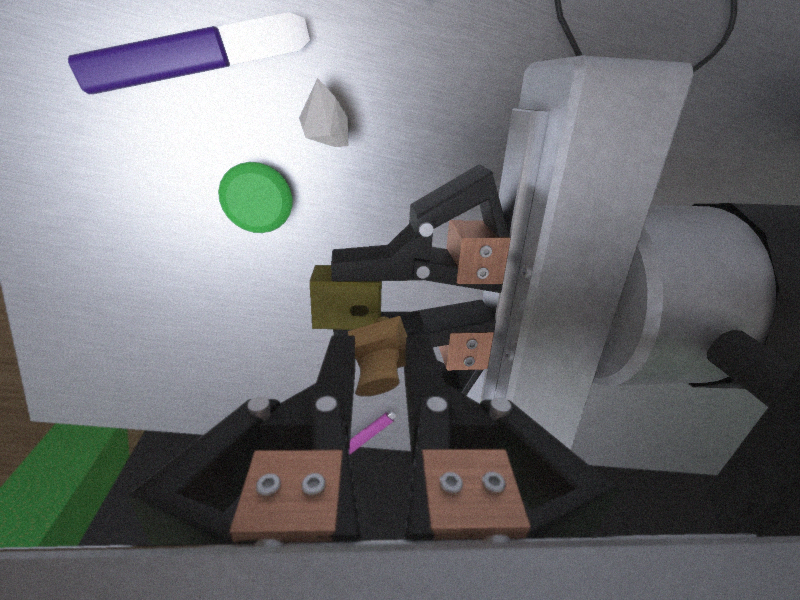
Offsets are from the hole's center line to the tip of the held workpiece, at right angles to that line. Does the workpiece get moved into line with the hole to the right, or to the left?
left

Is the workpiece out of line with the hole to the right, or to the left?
right

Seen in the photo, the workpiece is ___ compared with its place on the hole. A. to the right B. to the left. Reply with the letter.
A

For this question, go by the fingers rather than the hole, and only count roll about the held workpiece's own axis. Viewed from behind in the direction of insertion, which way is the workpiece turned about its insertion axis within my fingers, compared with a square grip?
Anticlockwise

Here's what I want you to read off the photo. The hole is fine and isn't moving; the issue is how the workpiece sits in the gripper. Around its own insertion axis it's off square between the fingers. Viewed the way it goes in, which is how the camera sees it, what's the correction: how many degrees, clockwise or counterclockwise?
21 degrees clockwise

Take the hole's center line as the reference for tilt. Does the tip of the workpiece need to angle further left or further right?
Further left

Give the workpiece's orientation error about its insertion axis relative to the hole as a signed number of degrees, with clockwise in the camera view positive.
-21°

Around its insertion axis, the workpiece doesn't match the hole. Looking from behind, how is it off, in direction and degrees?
Counter-clockwise by 21°

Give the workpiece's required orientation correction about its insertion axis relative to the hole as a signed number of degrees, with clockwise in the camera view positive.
21°

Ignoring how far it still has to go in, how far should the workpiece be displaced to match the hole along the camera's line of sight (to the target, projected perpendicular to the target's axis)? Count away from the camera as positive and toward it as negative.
-2 mm

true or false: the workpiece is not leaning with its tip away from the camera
false

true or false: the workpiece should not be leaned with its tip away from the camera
true
